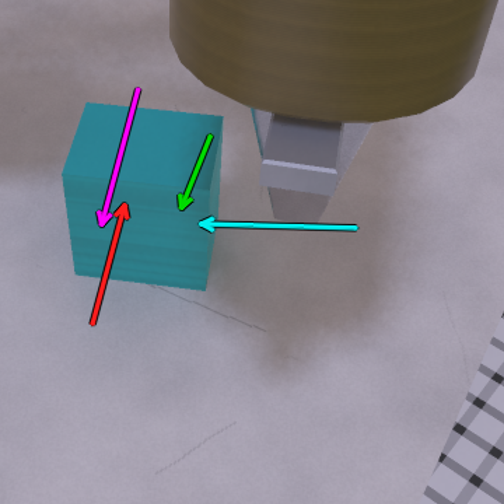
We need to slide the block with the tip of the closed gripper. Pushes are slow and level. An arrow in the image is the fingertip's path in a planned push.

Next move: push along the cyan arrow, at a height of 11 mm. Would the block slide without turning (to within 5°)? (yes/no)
yes
